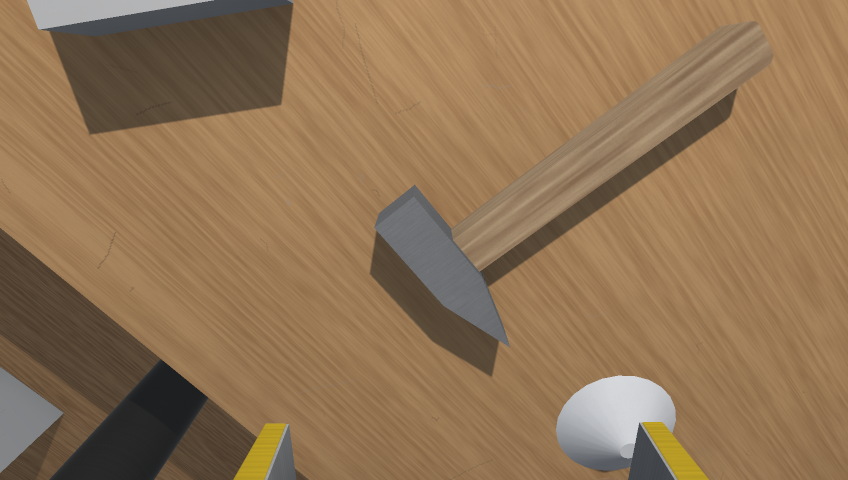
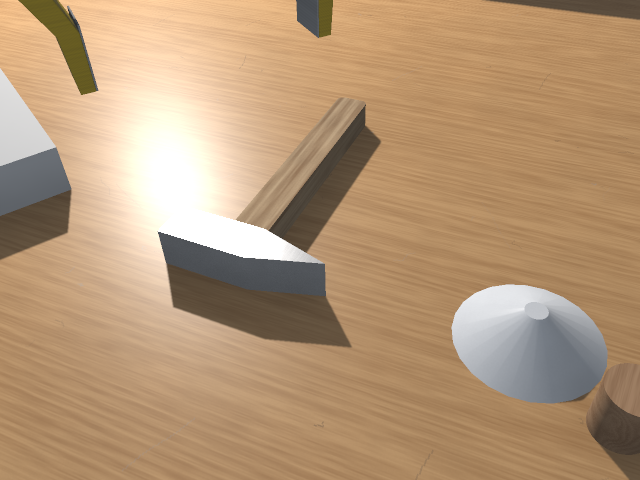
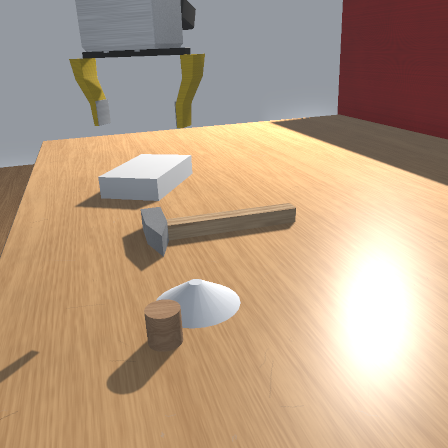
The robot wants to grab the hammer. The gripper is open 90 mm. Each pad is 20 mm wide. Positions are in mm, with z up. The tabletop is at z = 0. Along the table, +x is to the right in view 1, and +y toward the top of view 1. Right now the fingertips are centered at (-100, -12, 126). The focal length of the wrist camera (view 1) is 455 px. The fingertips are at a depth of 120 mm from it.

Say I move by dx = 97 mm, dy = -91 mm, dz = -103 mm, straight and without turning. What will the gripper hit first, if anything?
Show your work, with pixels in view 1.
Path of the gripper's tip: (463, 452) to (620, 434)
Height above the table: 126 mm to 23 mm
Nothing is in the way.
Answer: Nothing

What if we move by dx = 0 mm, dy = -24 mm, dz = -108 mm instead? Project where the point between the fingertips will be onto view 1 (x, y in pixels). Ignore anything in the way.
(444, 322)

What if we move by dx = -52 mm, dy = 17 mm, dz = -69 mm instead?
(319, 281)

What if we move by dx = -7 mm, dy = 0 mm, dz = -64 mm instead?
(431, 326)
